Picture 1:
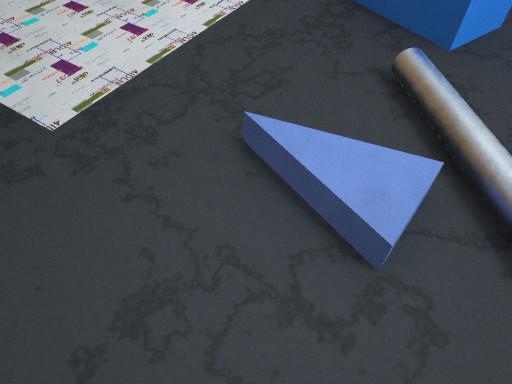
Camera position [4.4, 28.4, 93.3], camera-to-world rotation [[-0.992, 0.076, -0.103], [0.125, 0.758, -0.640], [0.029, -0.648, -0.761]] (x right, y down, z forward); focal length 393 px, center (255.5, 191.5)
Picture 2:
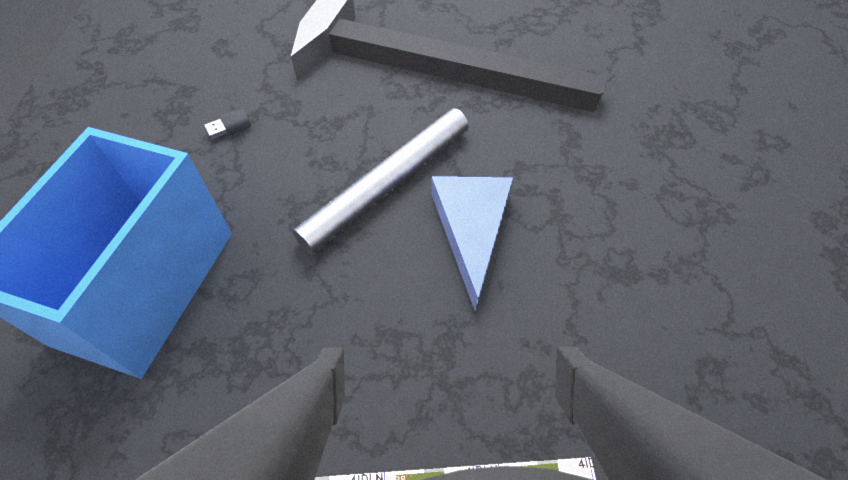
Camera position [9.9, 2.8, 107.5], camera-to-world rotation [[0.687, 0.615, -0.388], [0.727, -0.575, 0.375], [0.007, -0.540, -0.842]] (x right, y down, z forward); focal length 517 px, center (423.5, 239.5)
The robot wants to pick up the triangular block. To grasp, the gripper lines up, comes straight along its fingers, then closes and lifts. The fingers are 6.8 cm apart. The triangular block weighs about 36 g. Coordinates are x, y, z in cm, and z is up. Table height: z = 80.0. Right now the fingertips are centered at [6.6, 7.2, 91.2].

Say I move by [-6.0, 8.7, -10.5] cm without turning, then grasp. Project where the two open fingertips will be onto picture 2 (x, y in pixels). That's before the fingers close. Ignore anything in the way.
[417, 262] and [530, 261]

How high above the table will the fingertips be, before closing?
0.7 cm

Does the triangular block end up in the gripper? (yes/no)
yes

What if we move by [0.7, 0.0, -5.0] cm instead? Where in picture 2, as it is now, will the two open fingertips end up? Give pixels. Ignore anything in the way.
[372, 427] and [542, 426]

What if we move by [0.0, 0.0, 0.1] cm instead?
[344, 372] and [556, 371]

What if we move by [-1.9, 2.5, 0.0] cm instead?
[365, 287] and [556, 287]

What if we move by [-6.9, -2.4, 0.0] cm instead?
[170, 279] and [361, 278]
